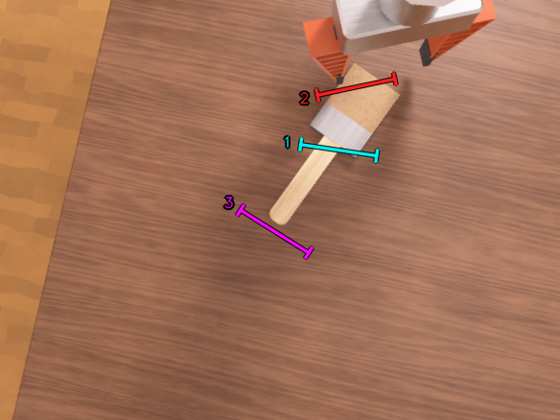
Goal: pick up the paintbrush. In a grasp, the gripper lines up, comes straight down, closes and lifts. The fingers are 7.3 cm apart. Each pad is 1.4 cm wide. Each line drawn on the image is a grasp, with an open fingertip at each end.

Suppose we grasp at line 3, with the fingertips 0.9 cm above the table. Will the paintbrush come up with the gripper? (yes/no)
no
